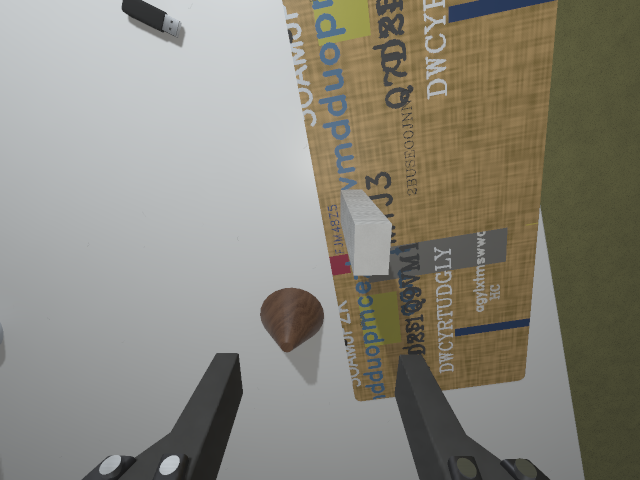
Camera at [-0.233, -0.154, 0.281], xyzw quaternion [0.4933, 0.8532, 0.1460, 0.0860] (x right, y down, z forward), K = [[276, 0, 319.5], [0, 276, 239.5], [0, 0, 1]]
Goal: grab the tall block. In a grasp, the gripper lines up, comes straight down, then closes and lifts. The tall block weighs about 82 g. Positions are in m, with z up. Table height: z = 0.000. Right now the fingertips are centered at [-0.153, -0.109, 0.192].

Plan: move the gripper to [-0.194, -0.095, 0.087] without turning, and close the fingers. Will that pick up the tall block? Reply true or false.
true

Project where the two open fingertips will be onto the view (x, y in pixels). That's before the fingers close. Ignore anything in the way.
[320, 232] and [408, 232]

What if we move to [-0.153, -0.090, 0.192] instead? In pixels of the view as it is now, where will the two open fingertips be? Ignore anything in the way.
[283, 392] and [434, 393]

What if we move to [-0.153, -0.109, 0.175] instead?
[250, 347] and [387, 348]

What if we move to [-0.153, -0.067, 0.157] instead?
[326, 355] and [443, 356]

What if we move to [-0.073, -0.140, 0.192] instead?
[115, 461] and [249, 462]

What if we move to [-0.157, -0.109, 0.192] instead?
[245, 367] and [402, 368]

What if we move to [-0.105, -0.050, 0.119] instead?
[312, 371] and [399, 372]

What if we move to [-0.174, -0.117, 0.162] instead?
[261, 291] and [393, 292]

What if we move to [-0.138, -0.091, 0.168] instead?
[272, 372] and [396, 373]
